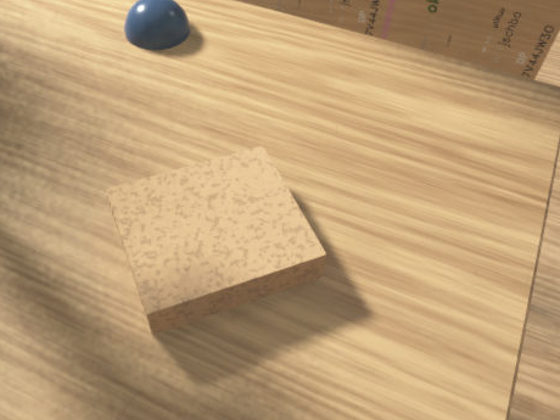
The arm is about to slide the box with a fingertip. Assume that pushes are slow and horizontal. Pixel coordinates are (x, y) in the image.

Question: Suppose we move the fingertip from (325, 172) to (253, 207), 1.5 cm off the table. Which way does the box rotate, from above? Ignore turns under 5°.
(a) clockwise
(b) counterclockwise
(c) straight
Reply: c
